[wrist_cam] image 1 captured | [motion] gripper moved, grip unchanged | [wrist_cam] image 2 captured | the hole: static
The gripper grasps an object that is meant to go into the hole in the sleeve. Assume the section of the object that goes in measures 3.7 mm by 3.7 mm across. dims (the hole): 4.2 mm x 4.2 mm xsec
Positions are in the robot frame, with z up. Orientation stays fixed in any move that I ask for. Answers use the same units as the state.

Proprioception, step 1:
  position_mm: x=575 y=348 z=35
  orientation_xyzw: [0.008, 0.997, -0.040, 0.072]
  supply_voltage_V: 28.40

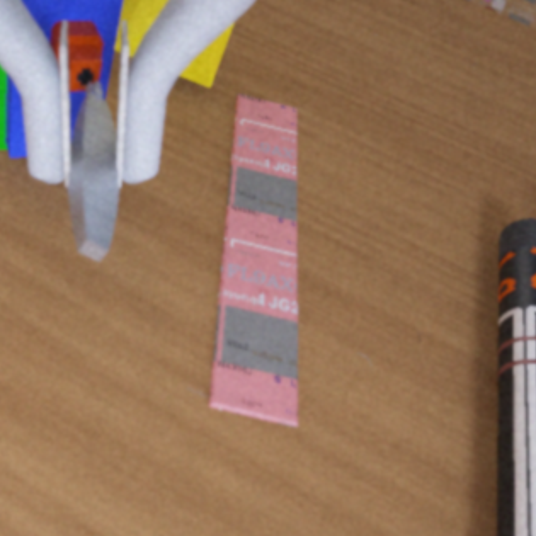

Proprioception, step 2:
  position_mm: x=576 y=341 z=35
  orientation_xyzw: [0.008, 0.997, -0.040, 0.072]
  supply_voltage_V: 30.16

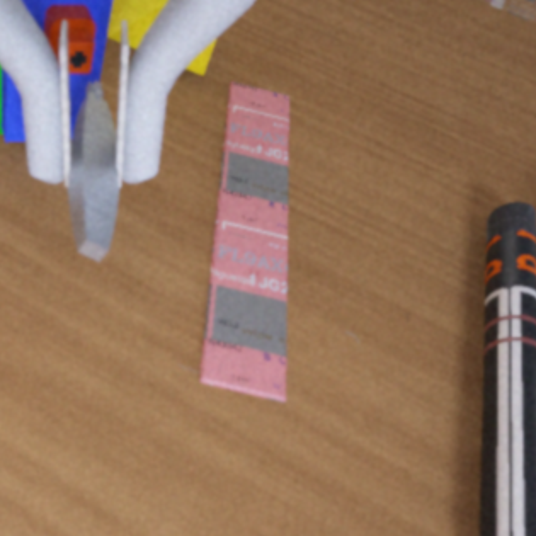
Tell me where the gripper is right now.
x=576 y=341 z=35

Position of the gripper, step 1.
x=575 y=348 z=35
